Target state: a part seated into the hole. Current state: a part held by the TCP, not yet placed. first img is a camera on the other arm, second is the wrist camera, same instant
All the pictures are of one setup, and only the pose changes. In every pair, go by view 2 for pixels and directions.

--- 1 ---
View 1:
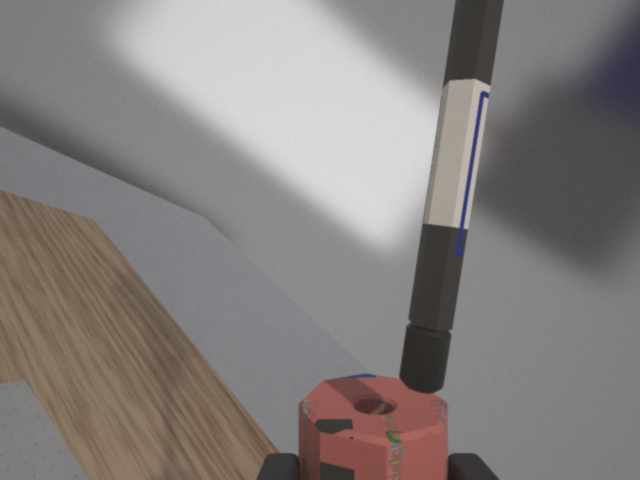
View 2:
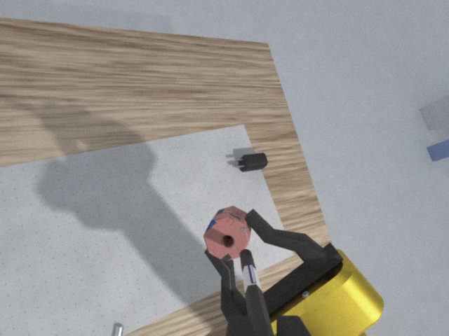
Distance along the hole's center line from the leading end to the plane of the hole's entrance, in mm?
8 mm

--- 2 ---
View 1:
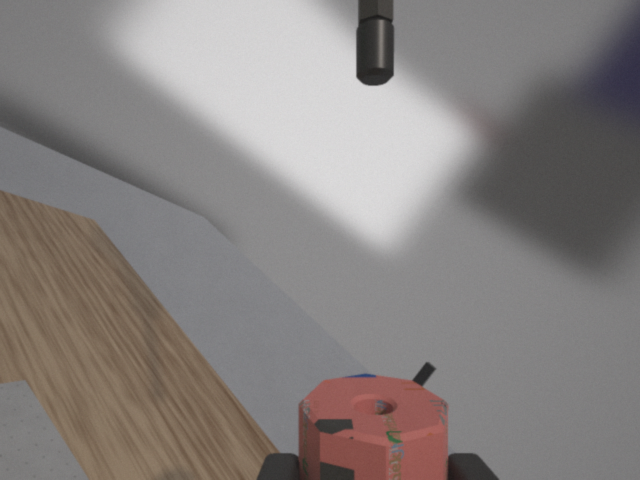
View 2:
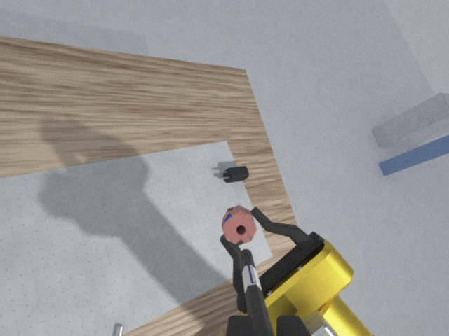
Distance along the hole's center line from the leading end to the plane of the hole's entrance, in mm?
65 mm

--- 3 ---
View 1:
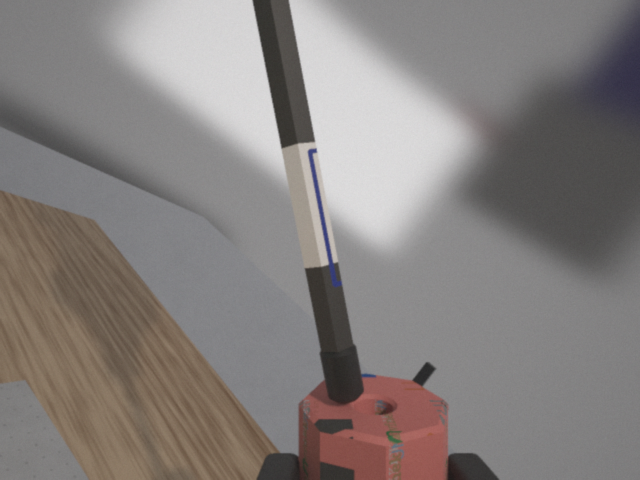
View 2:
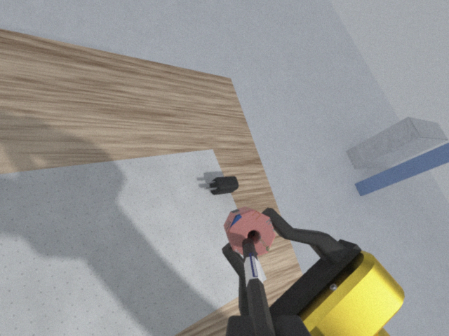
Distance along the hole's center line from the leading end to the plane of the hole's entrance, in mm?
2 mm

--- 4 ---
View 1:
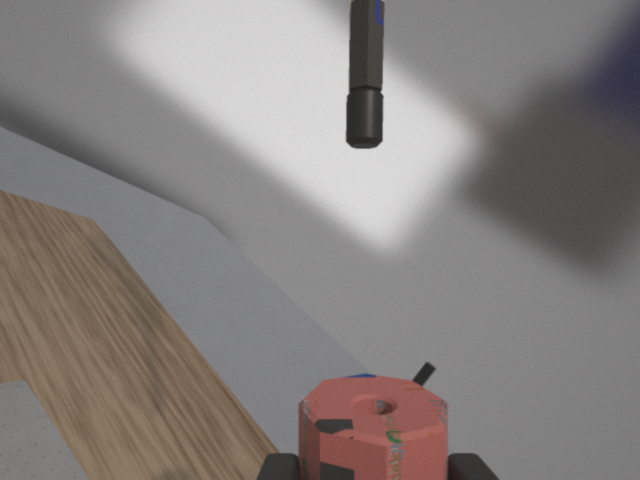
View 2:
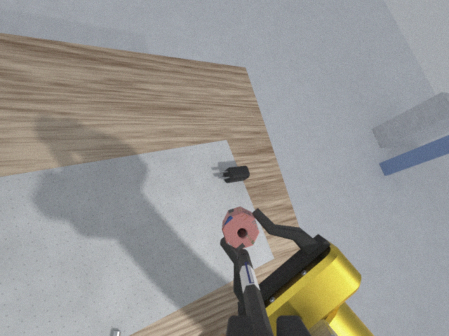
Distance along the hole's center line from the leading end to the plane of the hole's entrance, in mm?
52 mm

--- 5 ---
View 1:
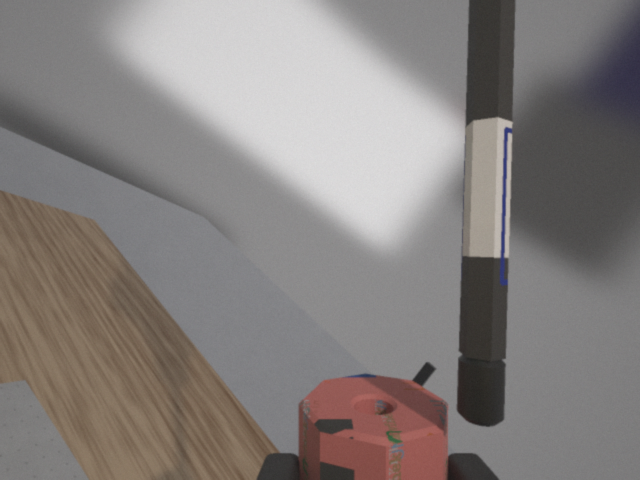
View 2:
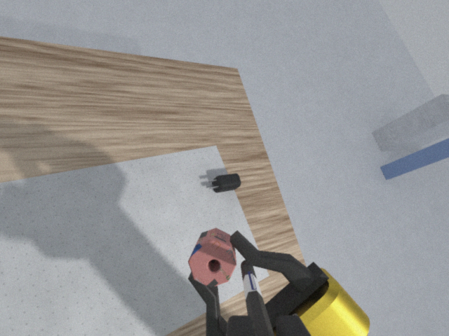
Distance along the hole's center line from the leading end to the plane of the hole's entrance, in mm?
3 mm
